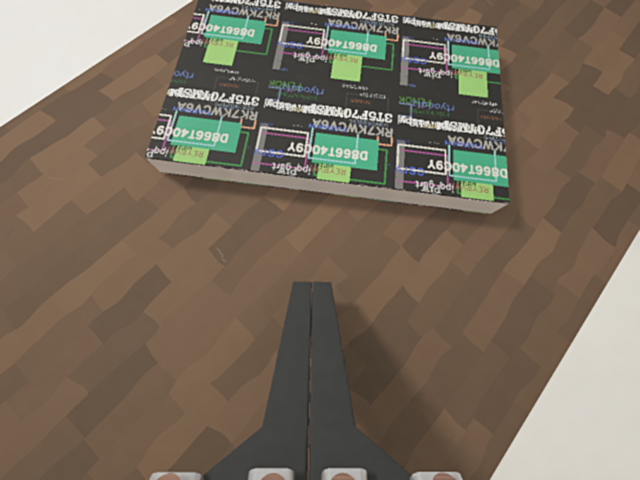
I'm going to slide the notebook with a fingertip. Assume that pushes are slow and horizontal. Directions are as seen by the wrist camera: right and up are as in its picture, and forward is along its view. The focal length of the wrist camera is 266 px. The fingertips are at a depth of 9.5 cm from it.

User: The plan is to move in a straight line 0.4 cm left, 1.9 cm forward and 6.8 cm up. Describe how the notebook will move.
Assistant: It slides, and turns clockwise by about 10° (seen from above).
